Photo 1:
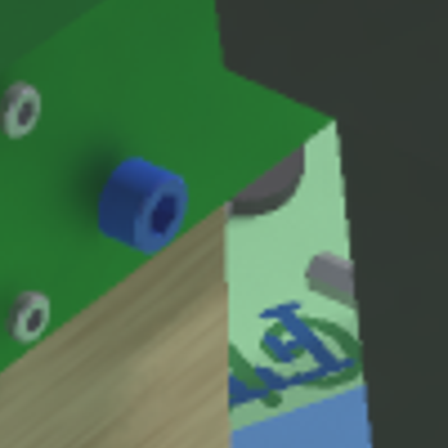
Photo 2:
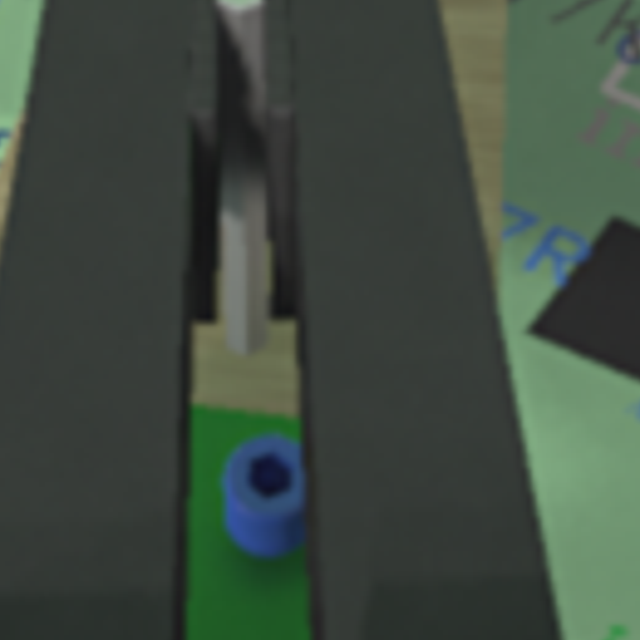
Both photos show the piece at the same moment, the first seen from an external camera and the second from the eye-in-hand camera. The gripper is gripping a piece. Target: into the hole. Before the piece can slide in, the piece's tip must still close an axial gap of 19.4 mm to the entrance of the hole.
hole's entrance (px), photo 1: (163, 215)
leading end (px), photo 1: (315, 269)
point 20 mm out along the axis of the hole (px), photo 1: (308, 280)
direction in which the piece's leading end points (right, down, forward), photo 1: [-0.78, -0.34, 0.53]
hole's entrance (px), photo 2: (270, 474)
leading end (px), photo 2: (246, 337)
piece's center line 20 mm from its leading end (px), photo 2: (243, 184)
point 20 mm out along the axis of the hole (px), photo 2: (268, 336)
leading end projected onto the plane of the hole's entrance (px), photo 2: (249, 471)
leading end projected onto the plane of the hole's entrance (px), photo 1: (175, 206)
